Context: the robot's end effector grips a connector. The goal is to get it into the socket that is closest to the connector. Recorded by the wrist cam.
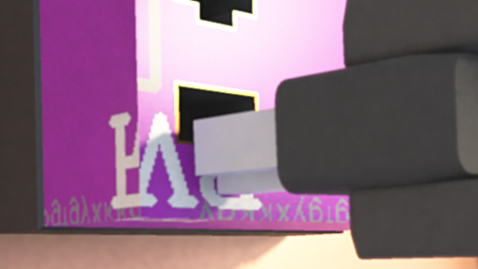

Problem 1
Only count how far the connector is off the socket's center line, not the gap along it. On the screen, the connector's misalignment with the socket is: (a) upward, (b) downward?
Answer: (b) downward
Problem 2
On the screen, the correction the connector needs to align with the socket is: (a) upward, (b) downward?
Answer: (a) upward
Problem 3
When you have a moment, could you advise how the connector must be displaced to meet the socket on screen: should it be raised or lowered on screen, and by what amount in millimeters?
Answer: Raised, 4.4 mm
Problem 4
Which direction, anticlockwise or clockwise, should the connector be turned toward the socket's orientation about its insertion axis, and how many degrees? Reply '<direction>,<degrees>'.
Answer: clockwise,2
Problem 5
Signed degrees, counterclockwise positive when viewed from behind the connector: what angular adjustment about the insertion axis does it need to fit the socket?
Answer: -2
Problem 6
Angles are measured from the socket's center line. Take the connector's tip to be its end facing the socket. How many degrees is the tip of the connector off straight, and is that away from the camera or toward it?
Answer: 5°, toward the camera
